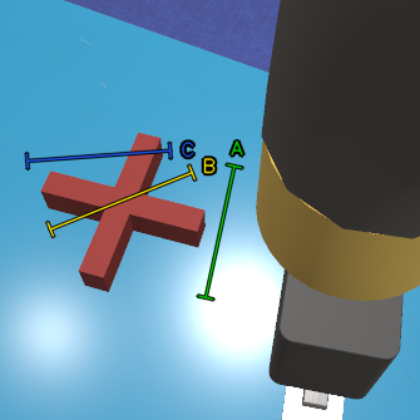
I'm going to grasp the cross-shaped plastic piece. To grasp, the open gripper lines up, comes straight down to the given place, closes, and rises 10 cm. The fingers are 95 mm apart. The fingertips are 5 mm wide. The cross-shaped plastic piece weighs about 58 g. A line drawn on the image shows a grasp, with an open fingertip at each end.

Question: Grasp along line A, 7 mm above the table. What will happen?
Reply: The fingers miss it, and close on air.
